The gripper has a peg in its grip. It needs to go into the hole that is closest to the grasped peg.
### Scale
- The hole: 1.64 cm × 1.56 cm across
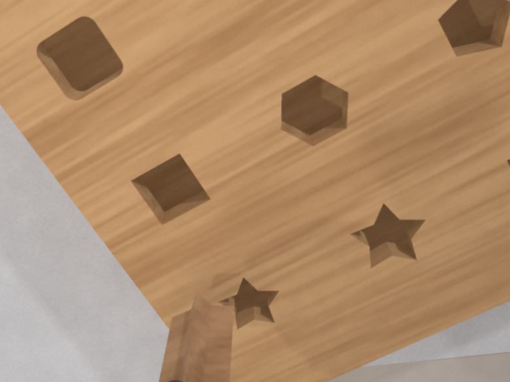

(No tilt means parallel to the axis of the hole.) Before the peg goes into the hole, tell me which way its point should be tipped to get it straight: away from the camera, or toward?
Toward
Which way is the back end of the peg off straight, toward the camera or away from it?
Toward the camera, by 4°.
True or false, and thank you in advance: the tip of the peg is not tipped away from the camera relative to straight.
False
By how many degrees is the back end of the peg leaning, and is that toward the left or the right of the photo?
2°, toward the left.
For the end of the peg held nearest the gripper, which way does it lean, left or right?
left
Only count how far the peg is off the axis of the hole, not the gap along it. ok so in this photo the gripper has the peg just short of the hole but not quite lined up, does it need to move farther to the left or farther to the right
farther to the right
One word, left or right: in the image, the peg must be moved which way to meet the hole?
right
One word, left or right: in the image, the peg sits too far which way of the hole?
left
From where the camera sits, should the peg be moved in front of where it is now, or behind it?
behind
